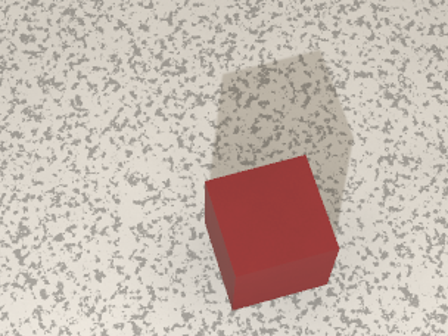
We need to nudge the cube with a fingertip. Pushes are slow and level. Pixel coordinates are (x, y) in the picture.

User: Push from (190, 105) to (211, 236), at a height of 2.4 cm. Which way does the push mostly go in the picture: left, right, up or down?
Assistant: down

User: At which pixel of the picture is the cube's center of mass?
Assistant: (268, 234)

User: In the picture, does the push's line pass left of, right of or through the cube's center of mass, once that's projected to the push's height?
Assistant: Left of it

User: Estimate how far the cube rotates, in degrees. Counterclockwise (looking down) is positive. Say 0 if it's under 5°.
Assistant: 38
